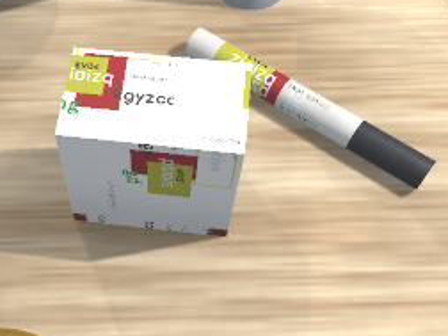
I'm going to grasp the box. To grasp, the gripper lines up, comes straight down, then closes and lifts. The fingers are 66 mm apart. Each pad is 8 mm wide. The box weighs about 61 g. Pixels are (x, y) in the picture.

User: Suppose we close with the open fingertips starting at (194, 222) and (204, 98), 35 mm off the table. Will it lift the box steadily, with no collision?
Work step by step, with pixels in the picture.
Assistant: Way in: clear.
The fingers overlap it by 39 mm from their tips.
Width at the pads: 43 mm
Once gripped, the pads press on it head-on.
Weight: about 61 g
Center of mass: (155, 149), 20 mm horizontally from the middle of where it's gripped
The pads can hold that.
Answer: Yes.
